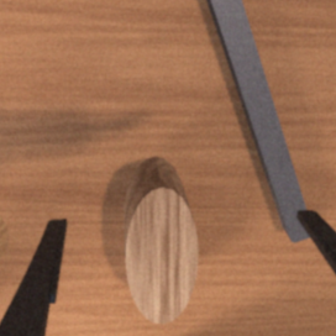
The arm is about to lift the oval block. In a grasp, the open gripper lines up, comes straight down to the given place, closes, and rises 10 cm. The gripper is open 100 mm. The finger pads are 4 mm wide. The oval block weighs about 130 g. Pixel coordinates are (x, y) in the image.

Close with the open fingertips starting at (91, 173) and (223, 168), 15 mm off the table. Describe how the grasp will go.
It slips out as the fingers close.
